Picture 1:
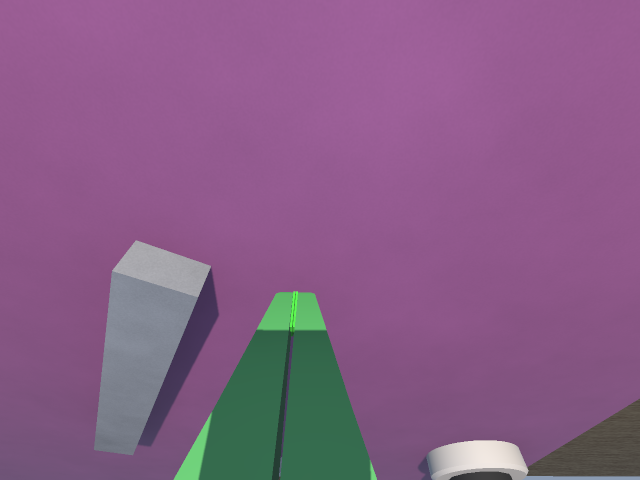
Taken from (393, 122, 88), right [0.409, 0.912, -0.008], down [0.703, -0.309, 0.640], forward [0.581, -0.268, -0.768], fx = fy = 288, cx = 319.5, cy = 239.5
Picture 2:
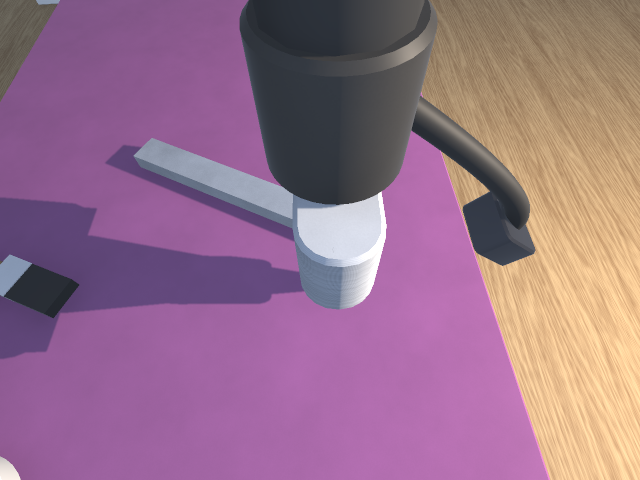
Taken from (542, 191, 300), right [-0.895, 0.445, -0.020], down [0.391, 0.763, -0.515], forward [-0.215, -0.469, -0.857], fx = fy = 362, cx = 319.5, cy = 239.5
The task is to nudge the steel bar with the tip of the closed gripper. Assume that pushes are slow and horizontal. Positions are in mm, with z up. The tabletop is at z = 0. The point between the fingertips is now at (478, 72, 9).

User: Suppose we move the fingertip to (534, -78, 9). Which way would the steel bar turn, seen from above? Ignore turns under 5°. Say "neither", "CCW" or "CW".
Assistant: neither

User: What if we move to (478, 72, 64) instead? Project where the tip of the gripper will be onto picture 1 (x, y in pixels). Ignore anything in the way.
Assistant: (281, 452)
